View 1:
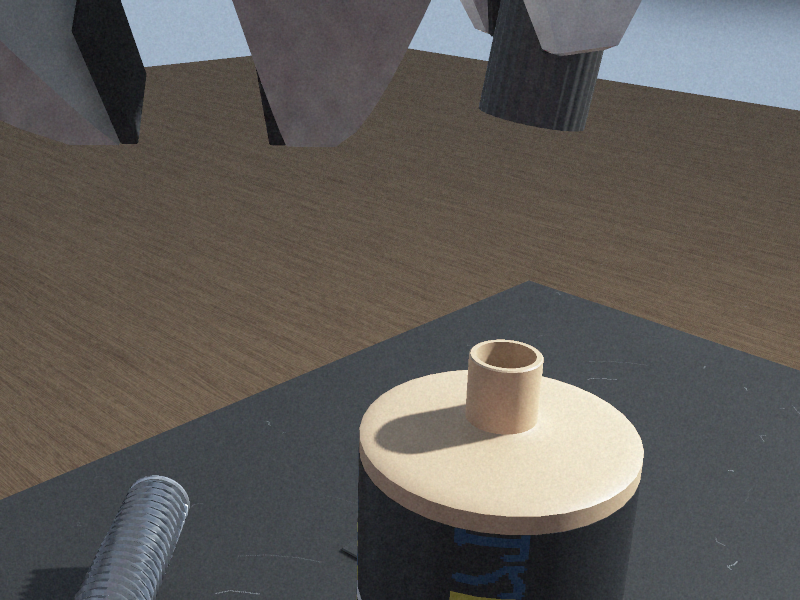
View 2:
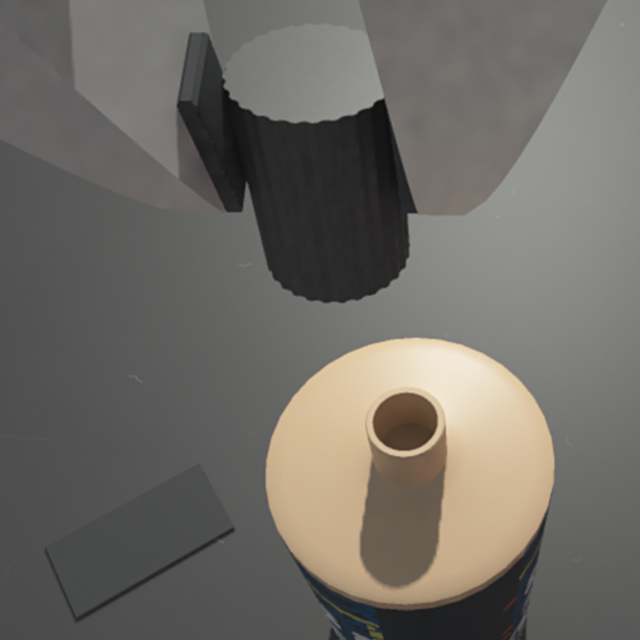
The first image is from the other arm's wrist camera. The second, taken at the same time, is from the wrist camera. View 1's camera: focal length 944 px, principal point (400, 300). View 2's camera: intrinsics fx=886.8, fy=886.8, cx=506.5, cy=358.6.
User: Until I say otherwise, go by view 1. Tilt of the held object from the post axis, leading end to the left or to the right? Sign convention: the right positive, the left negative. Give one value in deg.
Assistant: -8
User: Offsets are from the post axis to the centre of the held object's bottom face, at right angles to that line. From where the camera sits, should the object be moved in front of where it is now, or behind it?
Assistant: in front
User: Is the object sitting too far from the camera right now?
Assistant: Yes
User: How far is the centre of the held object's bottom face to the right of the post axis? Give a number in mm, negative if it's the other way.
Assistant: 0.8
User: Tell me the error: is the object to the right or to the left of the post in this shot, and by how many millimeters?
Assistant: To the right, 0.8 millimeters
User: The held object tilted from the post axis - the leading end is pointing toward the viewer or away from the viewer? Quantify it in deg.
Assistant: 4 deg toward
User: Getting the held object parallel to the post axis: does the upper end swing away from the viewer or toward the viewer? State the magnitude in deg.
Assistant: 4 deg toward
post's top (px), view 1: (506, 354)
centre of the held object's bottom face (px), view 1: (531, 118)
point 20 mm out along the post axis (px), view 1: (516, 228)
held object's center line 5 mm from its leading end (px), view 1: (539, 83)
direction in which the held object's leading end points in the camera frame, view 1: [-0.18, 0.92, 0.34]
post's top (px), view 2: (405, 421)
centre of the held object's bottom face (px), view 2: (338, 251)
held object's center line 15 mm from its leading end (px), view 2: (321, 136)
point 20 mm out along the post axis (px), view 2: (394, 347)
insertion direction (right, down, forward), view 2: [-0.03, 0.50, 0.86]
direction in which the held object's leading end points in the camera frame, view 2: [-0.04, 0.63, 0.78]
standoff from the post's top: 34.6 mm
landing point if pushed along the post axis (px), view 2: (370, 399)
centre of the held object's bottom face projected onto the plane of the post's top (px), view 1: (513, 338)
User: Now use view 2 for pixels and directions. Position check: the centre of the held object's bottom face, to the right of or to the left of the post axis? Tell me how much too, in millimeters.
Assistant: 4.2 mm left
